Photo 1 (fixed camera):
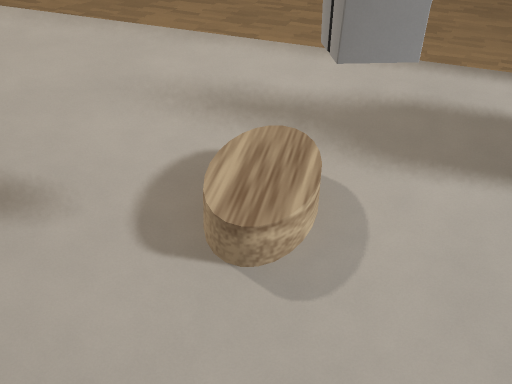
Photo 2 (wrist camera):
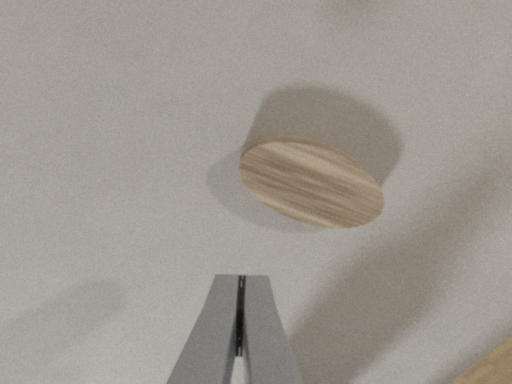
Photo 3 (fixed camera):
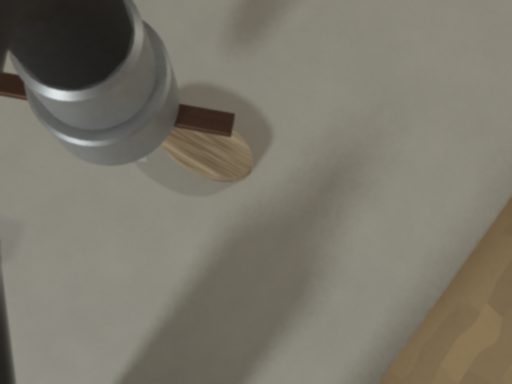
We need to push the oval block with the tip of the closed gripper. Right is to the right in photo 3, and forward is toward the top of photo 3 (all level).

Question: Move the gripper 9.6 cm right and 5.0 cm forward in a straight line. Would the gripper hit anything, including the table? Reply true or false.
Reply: false
